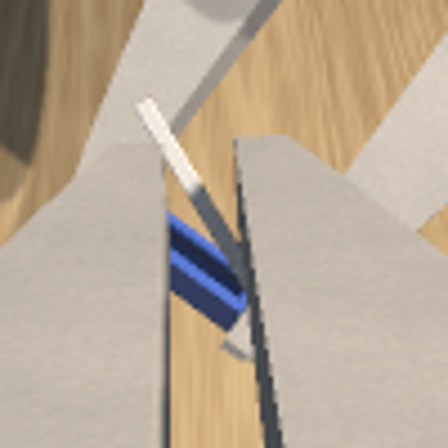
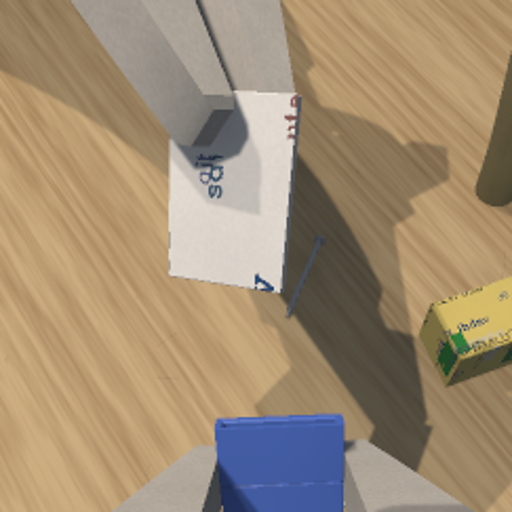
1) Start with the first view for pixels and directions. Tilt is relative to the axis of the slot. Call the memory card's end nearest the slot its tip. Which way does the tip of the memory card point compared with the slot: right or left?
Right

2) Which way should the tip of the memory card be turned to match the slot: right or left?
Left

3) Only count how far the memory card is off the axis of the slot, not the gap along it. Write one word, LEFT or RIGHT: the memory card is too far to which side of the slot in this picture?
RIGHT

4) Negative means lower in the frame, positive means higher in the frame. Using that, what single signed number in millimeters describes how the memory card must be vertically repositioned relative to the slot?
+5 mm

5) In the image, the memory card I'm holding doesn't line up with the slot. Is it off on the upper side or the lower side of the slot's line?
lower

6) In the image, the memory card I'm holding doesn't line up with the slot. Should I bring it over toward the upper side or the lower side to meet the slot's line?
upper

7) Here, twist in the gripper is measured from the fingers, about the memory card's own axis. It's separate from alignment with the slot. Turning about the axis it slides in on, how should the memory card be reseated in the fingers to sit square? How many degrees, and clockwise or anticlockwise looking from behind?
27 degrees clockwise

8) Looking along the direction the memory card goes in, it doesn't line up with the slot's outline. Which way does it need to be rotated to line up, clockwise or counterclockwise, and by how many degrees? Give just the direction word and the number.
counterclockwise 23
